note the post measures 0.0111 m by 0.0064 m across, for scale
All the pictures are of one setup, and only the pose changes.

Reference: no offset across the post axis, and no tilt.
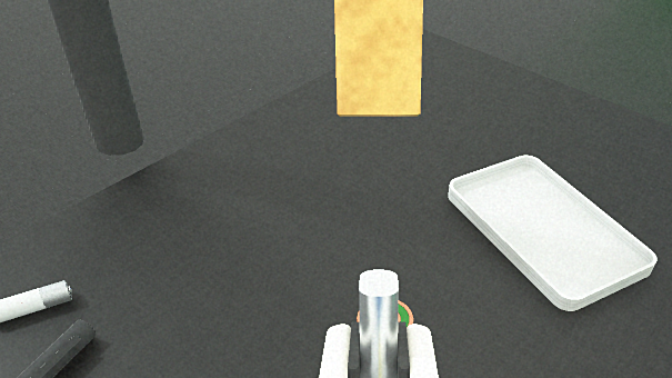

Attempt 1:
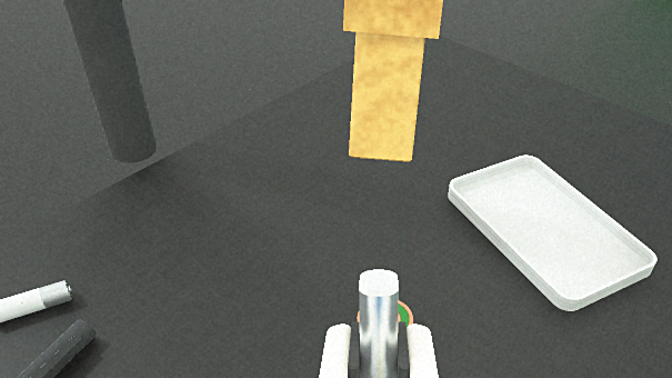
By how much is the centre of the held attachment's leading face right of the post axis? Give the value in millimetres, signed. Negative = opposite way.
0.3

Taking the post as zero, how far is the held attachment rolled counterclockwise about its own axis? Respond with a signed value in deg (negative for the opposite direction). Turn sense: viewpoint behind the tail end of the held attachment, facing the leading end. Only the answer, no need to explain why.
0

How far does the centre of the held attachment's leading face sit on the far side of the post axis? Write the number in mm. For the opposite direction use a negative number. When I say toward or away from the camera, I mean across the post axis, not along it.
24.5

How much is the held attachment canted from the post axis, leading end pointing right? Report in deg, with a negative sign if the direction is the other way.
-5

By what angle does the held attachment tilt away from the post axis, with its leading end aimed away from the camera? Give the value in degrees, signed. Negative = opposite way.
5

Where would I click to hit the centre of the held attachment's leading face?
(380, 146)

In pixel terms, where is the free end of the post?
(378, 282)

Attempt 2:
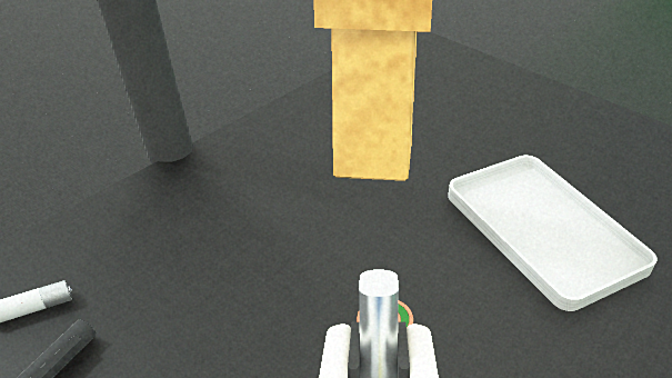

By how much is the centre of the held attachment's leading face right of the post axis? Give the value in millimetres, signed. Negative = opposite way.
-0.7

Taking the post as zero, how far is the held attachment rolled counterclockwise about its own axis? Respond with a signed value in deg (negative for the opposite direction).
-4

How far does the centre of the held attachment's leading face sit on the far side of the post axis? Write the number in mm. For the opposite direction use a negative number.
5.5

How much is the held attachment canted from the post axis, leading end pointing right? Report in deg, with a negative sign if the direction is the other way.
-1

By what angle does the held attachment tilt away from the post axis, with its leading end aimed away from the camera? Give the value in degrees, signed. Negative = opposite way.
5

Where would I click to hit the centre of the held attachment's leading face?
(374, 162)

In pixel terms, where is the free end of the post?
(378, 282)

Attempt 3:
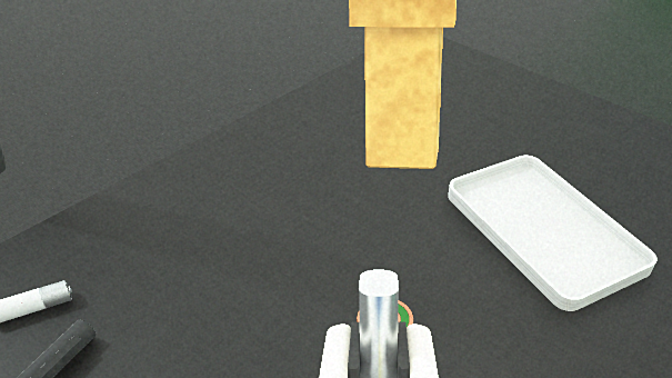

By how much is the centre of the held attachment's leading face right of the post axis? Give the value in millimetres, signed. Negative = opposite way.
4.1

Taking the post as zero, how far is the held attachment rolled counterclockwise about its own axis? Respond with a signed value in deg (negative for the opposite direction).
-7

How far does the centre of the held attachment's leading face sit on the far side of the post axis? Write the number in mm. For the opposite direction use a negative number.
13.2

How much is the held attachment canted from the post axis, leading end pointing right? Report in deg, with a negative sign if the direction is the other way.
0

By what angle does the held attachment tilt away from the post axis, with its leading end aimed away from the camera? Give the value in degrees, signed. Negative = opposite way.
0

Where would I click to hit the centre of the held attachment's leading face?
(404, 157)

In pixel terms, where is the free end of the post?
(378, 282)

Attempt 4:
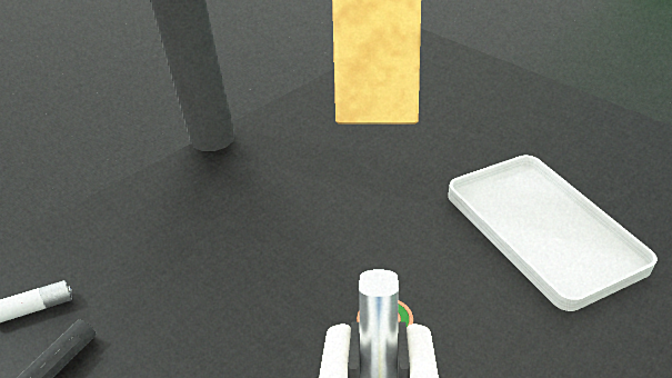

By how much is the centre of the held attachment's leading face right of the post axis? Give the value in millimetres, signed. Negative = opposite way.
-0.2

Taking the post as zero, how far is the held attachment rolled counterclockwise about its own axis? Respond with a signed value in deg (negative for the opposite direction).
0

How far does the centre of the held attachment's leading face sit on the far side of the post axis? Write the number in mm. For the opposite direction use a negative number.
0.1

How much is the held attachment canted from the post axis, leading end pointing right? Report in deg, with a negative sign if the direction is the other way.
0

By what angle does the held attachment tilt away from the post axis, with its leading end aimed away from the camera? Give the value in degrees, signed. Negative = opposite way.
0

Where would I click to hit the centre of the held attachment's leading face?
(377, 114)

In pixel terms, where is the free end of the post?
(378, 282)
